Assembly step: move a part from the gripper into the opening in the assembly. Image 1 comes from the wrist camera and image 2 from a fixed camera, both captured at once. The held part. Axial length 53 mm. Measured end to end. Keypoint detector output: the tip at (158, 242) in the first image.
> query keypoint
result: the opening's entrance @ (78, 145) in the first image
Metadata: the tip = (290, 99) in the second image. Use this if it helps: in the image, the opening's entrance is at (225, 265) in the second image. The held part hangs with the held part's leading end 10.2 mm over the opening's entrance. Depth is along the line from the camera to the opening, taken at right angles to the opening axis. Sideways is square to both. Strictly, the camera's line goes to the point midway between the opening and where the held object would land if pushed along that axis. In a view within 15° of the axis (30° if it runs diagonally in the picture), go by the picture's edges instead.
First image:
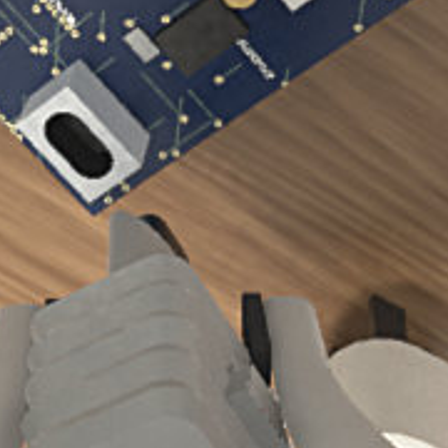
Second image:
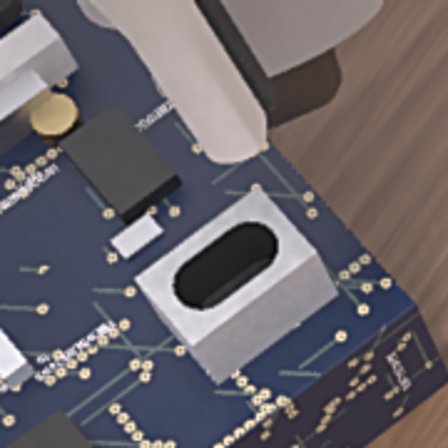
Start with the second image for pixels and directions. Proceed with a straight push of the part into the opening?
Not yet. Swing the part's back end 5° to the left and 7° nearer to the camera, pivoting on its tip. Roll it 11° anticlockwise, as seen from its back end. Move the part 13 mm to the left and 7 mm nearer to the camera. Then push it straight in.

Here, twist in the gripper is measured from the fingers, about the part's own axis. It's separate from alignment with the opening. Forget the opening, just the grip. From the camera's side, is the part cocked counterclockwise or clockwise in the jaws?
counterclockwise

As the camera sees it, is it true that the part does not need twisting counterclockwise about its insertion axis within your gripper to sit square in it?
Yes

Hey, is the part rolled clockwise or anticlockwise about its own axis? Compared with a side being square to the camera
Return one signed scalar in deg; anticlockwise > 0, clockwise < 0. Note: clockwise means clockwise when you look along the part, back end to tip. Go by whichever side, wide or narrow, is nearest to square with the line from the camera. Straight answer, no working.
8
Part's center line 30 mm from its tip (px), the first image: (163, 389)
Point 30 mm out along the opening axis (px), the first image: (32, 266)
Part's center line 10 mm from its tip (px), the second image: (266, 29)
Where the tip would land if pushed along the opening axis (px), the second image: (316, 152)
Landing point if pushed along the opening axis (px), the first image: (167, 203)
